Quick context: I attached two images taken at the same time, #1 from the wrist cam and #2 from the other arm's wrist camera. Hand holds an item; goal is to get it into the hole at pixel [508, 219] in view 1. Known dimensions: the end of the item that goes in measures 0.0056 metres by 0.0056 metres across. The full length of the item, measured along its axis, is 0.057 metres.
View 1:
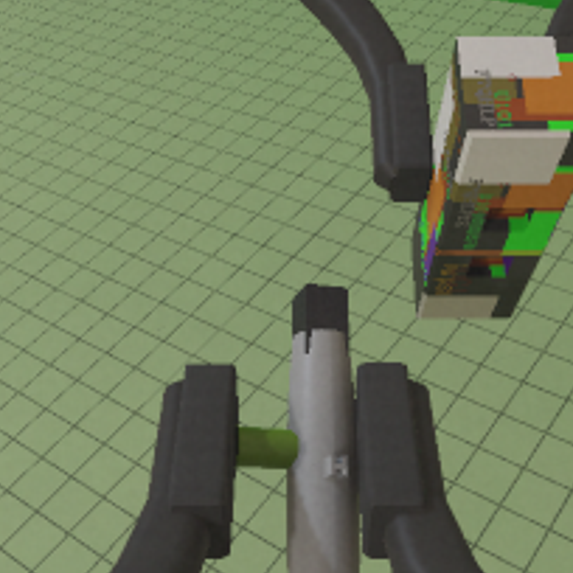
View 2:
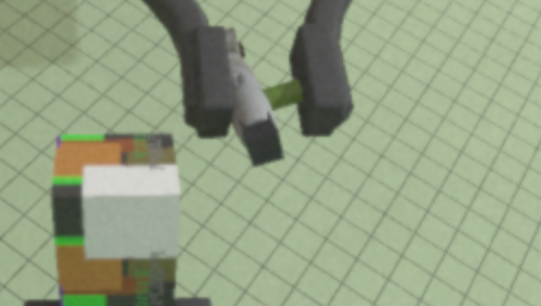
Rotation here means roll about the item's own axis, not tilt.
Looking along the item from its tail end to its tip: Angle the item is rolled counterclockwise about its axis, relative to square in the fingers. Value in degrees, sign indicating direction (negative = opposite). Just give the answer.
-17

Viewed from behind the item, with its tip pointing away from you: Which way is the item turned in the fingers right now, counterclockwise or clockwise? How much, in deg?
clockwise, 17°

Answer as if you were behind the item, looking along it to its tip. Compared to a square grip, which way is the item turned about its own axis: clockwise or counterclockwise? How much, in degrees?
clockwise, 17°
